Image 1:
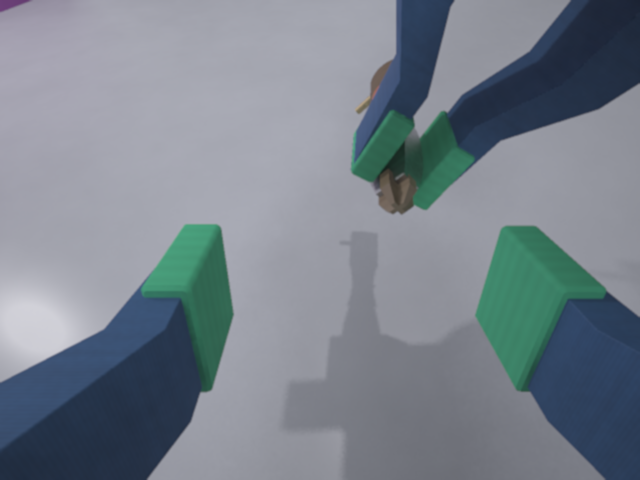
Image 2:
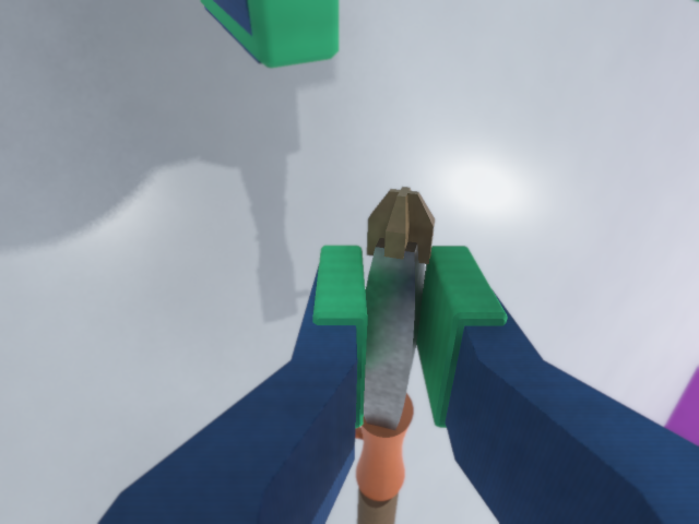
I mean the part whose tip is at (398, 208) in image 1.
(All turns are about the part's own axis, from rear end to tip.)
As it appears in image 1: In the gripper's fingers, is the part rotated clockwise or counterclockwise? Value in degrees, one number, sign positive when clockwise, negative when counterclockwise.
16.6
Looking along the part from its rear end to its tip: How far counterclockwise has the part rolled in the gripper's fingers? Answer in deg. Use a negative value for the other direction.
16.6
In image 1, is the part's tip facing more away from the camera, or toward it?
Toward
